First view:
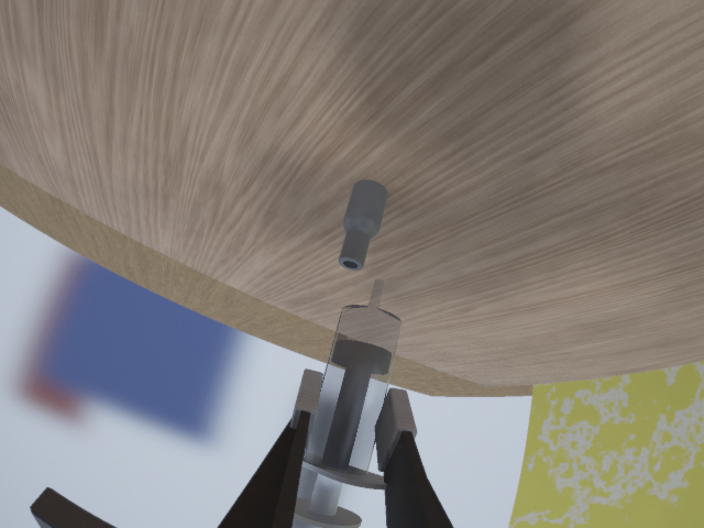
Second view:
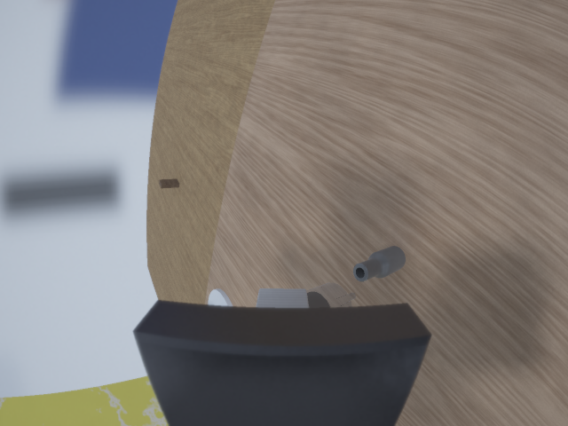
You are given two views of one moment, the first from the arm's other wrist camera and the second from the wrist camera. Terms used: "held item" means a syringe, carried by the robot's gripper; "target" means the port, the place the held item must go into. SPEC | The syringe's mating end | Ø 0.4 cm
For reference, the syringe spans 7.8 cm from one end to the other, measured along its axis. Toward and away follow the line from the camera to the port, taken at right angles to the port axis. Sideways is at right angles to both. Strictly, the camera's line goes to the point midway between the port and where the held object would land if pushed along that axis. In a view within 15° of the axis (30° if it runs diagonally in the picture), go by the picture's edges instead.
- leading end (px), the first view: (379, 281)
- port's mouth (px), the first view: (350, 264)
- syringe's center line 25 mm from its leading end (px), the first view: (363, 352)
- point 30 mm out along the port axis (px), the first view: (327, 349)
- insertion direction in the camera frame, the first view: [0.23, -0.87, 0.44]
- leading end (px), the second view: (353, 295)
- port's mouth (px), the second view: (360, 272)
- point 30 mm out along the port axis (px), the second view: (313, 290)
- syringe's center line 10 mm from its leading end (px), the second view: (339, 302)
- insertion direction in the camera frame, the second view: [0.79, -0.08, 0.61]
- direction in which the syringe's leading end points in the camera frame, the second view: [0.79, -0.08, 0.61]
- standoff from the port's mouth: 3.0 mm
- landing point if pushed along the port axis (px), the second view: (357, 293)
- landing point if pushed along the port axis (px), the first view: (381, 273)
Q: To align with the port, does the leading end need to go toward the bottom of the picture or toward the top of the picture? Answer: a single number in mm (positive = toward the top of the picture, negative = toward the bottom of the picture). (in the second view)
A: 8.5
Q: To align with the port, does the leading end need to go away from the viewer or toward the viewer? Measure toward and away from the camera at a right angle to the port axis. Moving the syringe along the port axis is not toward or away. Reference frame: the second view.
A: toward
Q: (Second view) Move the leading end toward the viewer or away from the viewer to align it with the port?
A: toward
